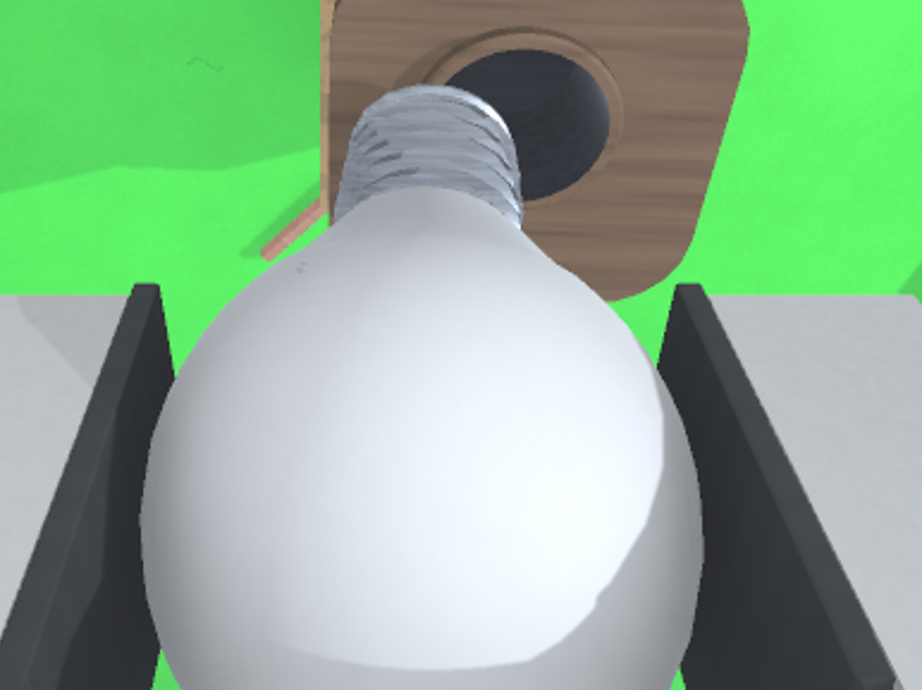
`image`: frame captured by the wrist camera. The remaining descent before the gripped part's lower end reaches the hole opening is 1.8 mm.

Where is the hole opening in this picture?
[517, 130]

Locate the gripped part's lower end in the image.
[431, 152]

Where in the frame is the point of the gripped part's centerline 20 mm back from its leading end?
[425, 294]

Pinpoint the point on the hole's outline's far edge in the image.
[525, 201]

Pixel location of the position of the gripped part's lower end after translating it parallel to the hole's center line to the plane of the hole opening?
[430, 142]

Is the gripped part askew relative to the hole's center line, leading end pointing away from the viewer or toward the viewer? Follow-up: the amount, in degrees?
Away, 1 degree

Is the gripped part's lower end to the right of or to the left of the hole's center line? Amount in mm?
Left, 8.8 mm

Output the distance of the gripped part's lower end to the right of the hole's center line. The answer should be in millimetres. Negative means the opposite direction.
-8.8

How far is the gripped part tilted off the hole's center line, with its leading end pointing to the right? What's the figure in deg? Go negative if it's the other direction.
4

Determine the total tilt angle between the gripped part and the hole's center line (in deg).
4 degrees
